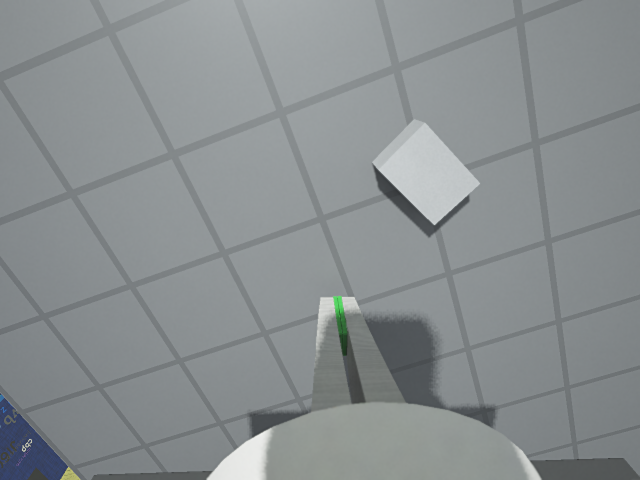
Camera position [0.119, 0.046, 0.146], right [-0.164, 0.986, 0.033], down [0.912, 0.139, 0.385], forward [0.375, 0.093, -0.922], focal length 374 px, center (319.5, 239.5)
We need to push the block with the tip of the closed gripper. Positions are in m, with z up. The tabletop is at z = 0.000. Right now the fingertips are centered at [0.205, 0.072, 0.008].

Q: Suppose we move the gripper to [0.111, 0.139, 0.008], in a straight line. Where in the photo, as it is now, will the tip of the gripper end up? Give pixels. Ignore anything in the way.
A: [569, 105]

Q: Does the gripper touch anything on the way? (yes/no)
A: yes

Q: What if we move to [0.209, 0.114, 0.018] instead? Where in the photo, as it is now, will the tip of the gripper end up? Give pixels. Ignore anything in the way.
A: [433, 338]

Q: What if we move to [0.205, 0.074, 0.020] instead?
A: [344, 323]
